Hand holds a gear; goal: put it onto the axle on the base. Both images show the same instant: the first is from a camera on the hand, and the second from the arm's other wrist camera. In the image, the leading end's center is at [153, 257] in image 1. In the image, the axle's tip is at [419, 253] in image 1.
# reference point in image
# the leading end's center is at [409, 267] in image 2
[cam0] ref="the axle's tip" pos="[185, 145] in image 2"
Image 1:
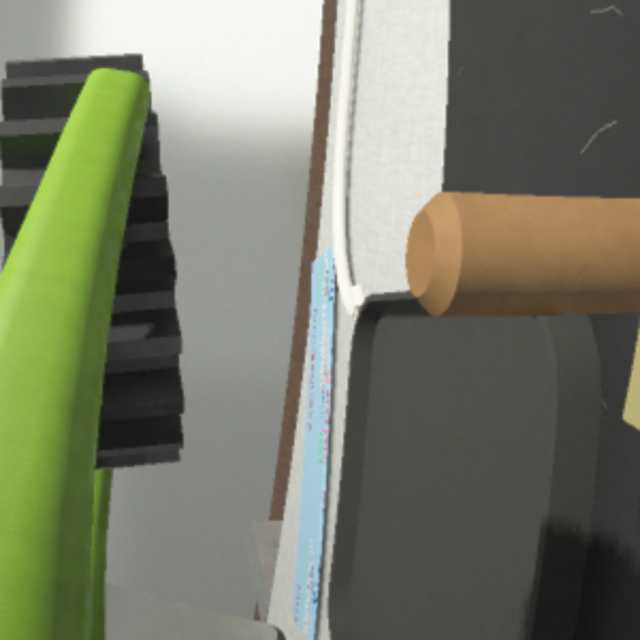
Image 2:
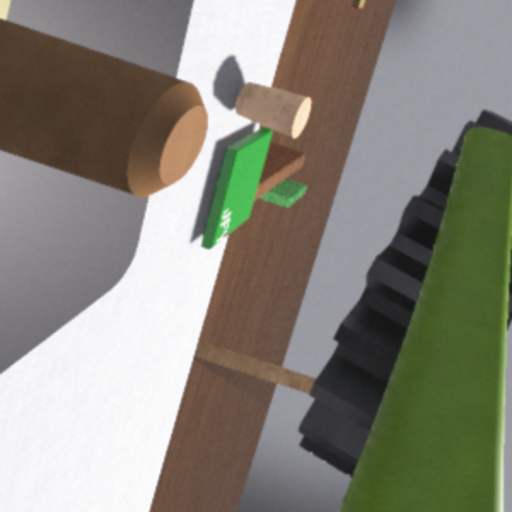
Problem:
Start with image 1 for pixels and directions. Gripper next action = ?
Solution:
Swing the gear's rear end 10° toward the top of the picture and 5° away from the viewer, pivoting on its leading end. Shift the gear 2.0 mm toward the top of the picture and 4.1 mm away from the viewer. Then guide it straight on.
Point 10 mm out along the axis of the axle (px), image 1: [323, 249]
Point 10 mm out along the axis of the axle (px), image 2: [275, 175]
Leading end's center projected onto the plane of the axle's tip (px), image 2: [168, 186]
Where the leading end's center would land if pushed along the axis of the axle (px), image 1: [432, 274]
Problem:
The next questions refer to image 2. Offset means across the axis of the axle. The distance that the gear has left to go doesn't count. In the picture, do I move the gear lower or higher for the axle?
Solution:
Move it higher in the picture.
